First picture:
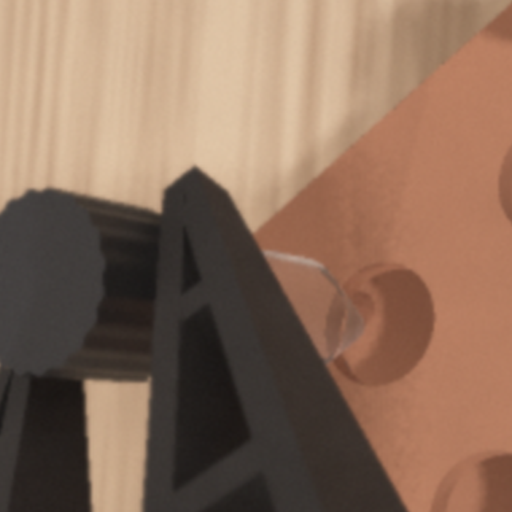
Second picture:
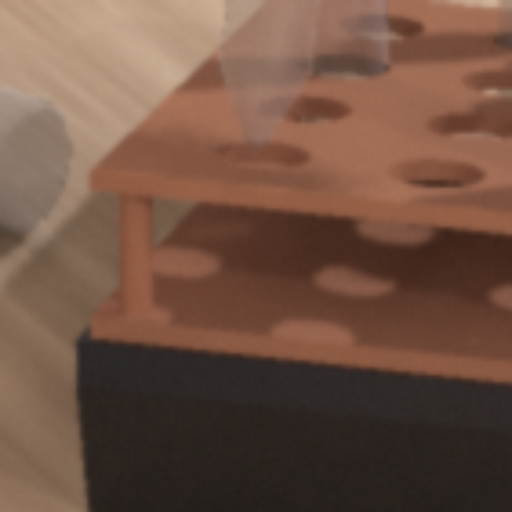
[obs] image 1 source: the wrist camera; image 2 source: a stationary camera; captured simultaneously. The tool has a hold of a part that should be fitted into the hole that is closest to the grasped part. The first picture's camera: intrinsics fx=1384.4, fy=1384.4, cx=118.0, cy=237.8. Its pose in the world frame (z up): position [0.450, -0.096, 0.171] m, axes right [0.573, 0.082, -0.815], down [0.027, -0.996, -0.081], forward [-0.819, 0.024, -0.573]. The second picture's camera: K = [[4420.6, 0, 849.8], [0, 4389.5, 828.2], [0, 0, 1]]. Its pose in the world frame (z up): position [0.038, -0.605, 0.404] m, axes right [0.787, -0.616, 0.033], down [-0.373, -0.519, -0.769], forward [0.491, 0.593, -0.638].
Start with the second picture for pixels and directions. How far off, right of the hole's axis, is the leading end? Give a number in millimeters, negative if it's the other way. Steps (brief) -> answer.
Leading end at [255, 142], hole at [261, 155]
Gap along the axis ≈ 2.5 mm
Pushed straight in, it lands at [255, 158]
Its miss has a component of 6.0 px left
Scale that way ≈ 6.67 px/mm
Offset = 6.0 / 6.67 = 0.9 mm
So: -0.9

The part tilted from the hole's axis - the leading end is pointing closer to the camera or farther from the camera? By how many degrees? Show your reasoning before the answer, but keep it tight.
If it were straight, the part would be seen about 74° from end-on
It's seen about 69° from end-on
Its rear end leans 74 - 69 = 5° closer to the camera, so its leading end points farther from the camera
So: 5 deg farther

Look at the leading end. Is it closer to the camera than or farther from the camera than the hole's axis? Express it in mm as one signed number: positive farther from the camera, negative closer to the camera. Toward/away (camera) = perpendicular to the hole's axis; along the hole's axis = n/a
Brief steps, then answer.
The second picture: leading end at [255, 142], hole at [261, 155]
The first picture: leading end at [352, 326], hole at [378, 323]
Let g be the gap along the axis, d the offset away from the second picture's camera, and s the offset to the right in the second picture
s ≈ -0.9 mm
In the second picture it looks 1.9 mm out along the axis: 0.96 g + 0.28 d = 1.9
In the first picture it looks 1.4 mm across the axis (down is positive): -0.94 d + 0.34 s = 1.4
Solving: g = 2.5 mm, d = -1.8 mm
So: -1.8

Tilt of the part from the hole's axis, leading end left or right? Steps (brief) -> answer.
Leading end at [255, 142]
20 mm back along its center line: [270, 17]
If it were straight, that would be at [257, 12]
The difference has a component of 13.6 px right
At about 6.78 px/mm, that's 13.6 / 6.78 = 2.0 mm
Its rear end leans asin(2.0 / 20) = 6° that way, so its leading end points left
So: left
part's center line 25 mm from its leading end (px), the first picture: [223, 307]
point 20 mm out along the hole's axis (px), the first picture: [278, 284]
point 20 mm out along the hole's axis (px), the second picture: [263, 26]
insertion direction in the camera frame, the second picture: [-0.07, 0.91, 0.42]
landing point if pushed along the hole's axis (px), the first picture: [364, 330]

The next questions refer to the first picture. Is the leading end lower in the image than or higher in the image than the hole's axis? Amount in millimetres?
1.4 mm lower

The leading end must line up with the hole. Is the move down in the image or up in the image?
up
